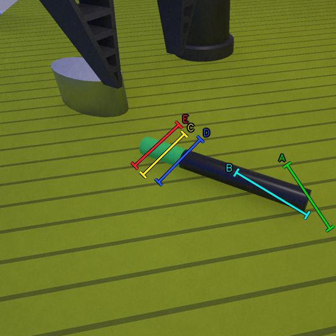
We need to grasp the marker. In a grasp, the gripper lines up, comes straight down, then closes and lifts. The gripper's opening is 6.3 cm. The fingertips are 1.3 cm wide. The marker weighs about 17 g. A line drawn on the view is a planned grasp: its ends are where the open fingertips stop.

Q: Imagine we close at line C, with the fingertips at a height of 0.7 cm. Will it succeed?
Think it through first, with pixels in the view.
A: Open fingertips: (143, 174) and (184, 134)
Way in: clear.
The fingers overlap it by 0.9 cm from their tips.
Width at the pads: 1.5 cm
Once gripped, the pads press on it head-on.
Weight: about 17 g
Center of mass: (216, 169), 4.9 cm horizontally from the middle of where it's gripped
The pads can hold that.
Answer: Yes
